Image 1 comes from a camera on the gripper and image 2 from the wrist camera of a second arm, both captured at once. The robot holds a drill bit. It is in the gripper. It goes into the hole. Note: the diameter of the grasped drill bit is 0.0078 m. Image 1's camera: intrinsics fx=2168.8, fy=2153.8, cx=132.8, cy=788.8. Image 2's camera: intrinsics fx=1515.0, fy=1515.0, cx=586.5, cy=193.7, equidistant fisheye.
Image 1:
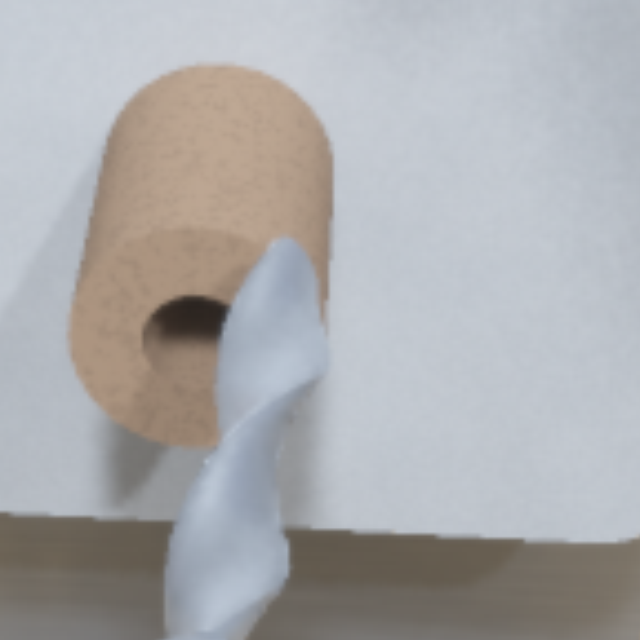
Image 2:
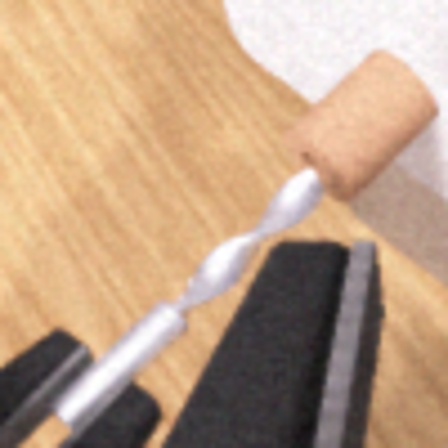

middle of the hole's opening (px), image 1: [195, 342]
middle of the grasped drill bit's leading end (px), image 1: [292, 280]
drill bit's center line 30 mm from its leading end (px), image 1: [222, 589]
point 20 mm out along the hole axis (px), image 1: [174, 501]
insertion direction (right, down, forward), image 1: [0.09, -0.70, 0.71]
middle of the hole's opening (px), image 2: [316, 167]
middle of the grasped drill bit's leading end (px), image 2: [317, 181]
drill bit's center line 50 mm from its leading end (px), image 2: [127, 359]
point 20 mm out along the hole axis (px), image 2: [247, 234]
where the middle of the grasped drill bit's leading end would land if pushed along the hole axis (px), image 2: [336, 162]
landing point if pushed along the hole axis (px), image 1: [295, 241]

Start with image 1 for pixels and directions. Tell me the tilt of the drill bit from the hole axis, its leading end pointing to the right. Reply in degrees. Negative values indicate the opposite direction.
5

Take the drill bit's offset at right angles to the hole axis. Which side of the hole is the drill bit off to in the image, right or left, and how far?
Right, 7 mm

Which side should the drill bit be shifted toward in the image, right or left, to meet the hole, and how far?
Left, 7 mm

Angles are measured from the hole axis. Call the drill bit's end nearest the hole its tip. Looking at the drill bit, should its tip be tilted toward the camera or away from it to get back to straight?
away

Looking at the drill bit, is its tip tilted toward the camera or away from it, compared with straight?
toward

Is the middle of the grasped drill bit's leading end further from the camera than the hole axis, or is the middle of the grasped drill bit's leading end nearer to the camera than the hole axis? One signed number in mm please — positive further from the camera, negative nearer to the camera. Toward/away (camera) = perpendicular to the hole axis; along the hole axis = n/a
-9
